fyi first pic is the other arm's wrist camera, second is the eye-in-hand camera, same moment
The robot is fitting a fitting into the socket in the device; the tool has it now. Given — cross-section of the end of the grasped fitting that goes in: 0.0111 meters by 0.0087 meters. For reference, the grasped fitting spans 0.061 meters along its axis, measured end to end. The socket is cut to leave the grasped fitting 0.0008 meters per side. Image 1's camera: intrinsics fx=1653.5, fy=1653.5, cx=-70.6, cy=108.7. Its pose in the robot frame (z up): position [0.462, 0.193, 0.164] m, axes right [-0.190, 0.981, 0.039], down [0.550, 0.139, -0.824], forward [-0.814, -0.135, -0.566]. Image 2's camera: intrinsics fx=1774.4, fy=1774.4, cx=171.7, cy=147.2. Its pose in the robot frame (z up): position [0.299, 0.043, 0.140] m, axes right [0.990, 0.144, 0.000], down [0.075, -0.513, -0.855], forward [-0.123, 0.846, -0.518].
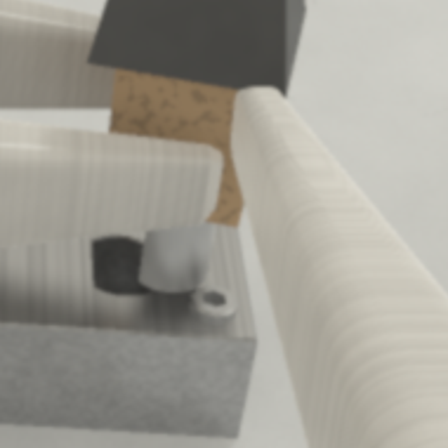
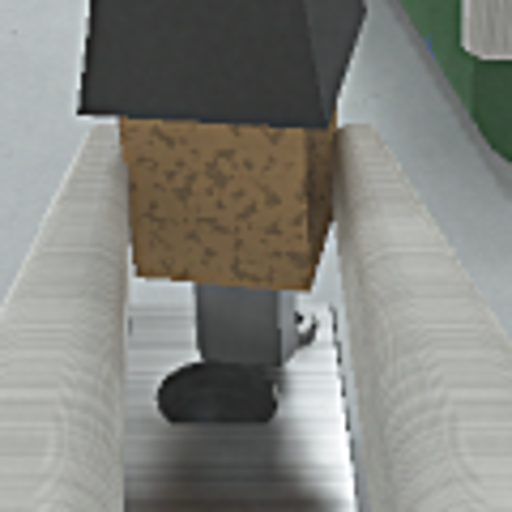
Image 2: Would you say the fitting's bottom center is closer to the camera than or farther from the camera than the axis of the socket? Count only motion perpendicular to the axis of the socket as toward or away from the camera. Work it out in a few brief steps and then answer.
Image 2: bottom at [247, 346], socket at [217, 397]
Image 1: bottom at [167, 269], socket at [122, 265]
Let g be the gap along the axis, d the offset away from image 2's camera, and s the offset to the right in image 2
s ≈ 3.1 mm
In image 2 it looks 5.6 mm out along the axis: 0.77 g + 0.63 d - 0.01 s = 5.6
In image 1 it looks 6.1 mm across the axis (right is positive): 1.0 d + 0.09 s = 6.1
Solving: g = 2.6 mm, d = 5.8 mm
Final answer: farther
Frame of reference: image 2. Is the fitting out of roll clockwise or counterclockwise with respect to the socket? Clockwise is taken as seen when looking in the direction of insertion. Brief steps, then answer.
Across its bottom, its midline runs from [201, 342] to [294, 351]
Matched to the socket, that would run from [200, 349] to [295, 343]
So it's rolled about 14° clockwise
Final answer: clockwise
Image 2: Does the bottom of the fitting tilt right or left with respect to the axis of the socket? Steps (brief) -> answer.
Bottom at [247, 346]
30 mm back along its center line: [231, 109]
If it were straight, that would be at [254, 109]
The difference has a component of 23.0 px left
At about 9.95 px/mm, that's 23.0 / 9.95 = 2.3 mm
Its back end leans asin(2.3 / 30) = 4° that way, so its bottom points right
Final answer: right
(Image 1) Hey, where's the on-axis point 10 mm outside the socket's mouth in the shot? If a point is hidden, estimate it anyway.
[129, 207]
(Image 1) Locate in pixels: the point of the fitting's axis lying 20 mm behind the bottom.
[185, 143]
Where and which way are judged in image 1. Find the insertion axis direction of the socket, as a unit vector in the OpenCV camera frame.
[-0.04, 0.82, 0.57]
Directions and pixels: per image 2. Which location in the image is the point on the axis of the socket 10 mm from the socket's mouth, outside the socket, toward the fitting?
[219, 323]
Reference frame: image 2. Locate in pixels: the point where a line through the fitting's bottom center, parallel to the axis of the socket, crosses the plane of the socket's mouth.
[247, 364]
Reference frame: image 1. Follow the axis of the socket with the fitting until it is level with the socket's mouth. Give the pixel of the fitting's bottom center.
[165, 283]
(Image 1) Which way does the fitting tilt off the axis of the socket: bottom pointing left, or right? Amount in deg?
1 degree right
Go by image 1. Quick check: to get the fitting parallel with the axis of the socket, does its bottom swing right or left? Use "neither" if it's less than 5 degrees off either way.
neither
